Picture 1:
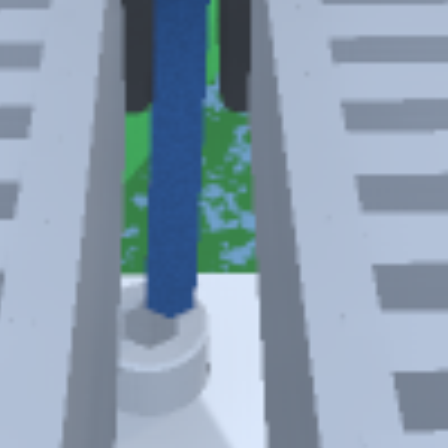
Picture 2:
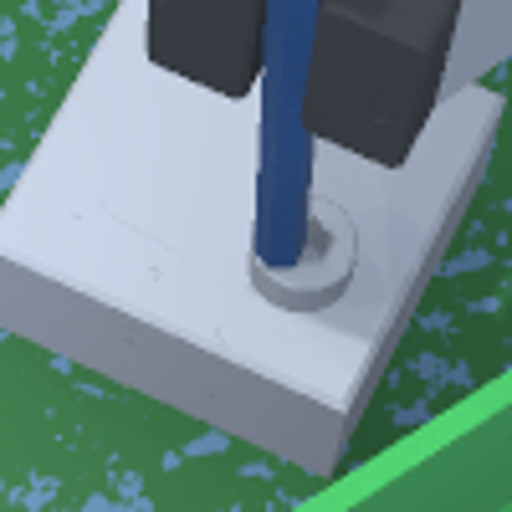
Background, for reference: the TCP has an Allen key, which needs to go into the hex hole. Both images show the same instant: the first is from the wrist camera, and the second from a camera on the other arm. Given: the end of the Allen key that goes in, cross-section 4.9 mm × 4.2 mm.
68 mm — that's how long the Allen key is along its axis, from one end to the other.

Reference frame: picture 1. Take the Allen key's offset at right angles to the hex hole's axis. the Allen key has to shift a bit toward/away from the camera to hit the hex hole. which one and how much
toward, 2.1 mm
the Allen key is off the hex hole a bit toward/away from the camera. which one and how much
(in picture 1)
away, 2.1 mm
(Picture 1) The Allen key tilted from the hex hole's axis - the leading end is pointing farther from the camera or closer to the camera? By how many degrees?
1 deg closer
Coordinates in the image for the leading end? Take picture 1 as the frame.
(170,300)
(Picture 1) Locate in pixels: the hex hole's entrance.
(149,322)
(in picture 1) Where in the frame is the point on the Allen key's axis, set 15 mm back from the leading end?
(175,159)
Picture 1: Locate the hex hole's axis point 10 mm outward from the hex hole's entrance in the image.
(147,230)
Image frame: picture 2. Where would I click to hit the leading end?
(279,249)
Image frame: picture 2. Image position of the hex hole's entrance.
(305,239)
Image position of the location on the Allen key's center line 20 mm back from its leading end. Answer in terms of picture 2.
(286,143)
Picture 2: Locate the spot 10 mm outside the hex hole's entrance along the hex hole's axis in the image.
(314,189)
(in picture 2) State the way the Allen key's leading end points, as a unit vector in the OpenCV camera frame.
[0.05, 0.37, 0.93]
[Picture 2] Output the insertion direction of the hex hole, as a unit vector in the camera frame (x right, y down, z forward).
[0.01, 0.36, 0.93]
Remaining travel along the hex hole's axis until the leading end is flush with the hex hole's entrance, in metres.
0.0002 m
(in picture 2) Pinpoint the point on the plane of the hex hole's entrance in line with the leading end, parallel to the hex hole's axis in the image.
(279,251)
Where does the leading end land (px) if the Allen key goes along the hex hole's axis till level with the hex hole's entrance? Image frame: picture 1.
(170,302)
